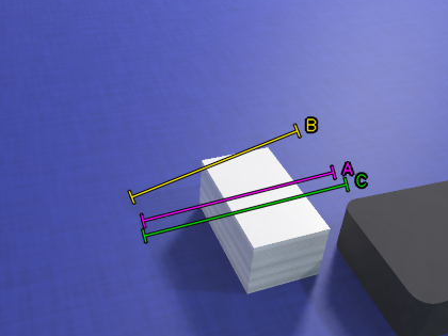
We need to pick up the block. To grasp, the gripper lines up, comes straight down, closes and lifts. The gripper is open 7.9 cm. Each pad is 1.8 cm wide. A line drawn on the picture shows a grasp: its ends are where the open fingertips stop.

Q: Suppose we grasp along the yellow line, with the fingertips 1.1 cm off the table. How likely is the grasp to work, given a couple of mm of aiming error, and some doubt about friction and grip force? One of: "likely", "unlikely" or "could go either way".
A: unlikely
